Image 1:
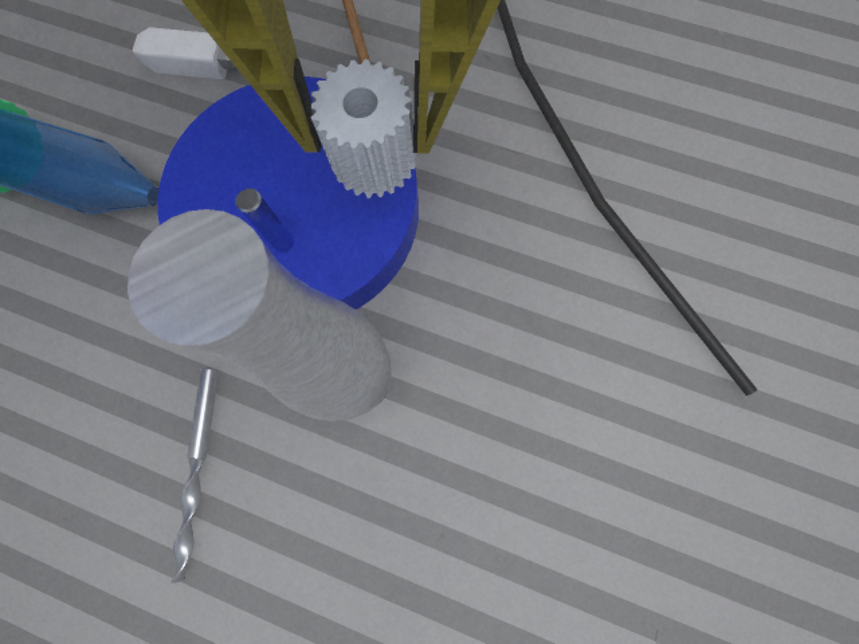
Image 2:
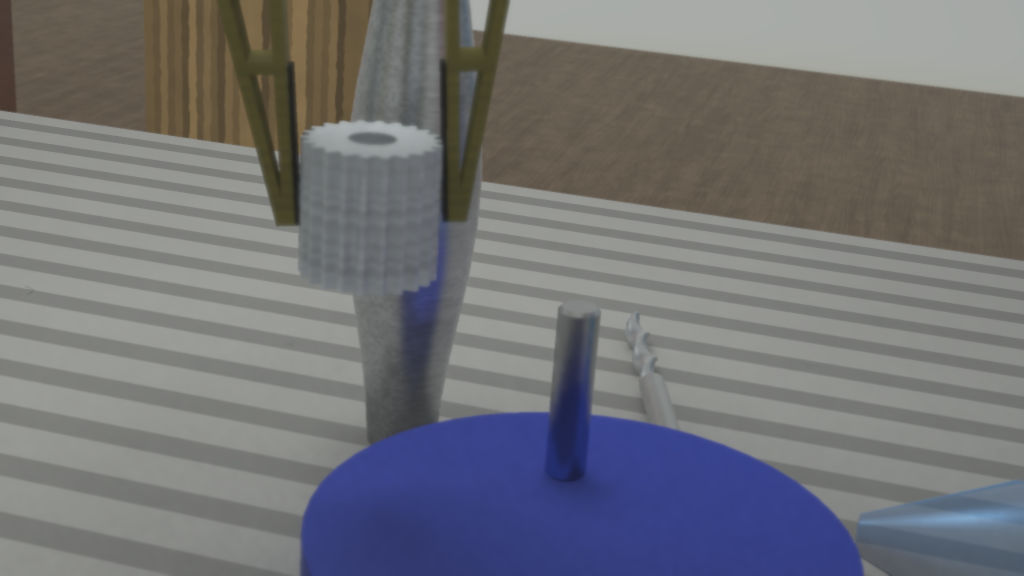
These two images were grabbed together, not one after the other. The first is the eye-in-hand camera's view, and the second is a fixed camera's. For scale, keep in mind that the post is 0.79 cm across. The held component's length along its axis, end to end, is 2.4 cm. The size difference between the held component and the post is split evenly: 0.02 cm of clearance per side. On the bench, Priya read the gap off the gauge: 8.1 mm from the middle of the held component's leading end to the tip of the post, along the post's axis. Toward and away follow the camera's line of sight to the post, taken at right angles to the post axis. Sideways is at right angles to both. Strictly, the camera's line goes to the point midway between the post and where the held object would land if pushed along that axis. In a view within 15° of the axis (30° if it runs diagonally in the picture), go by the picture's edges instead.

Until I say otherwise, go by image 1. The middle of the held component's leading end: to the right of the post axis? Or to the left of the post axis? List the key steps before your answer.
Bottom at (373, 158), post at (247, 199)
Gap along the axis ≈ 8.1 mm
Pushed straight on, it lands at (377, 174)
Its miss has a component of 127.3 px to the right
Scale that way ≈ 3.37 px/mm
Offset = 127.3 / 3.37 = 37.8 mm
Answer: Right
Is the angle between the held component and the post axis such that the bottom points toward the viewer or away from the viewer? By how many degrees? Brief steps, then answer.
If it were straight, the held component would be seen about 32° from end-on
It's seen about 32° from end-on
Its upper end leans 32 - 32 = 0°
Answer: 0°
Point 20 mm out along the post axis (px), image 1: (217, 162)
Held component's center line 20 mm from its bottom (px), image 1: (362, 113)
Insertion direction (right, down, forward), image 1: [0.04, 0.23, 0.97]
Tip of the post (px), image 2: (579, 306)
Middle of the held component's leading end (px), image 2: (367, 271)
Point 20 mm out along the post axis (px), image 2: (589, 202)
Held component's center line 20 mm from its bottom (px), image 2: (371, 160)
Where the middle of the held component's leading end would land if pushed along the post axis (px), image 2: (366, 315)
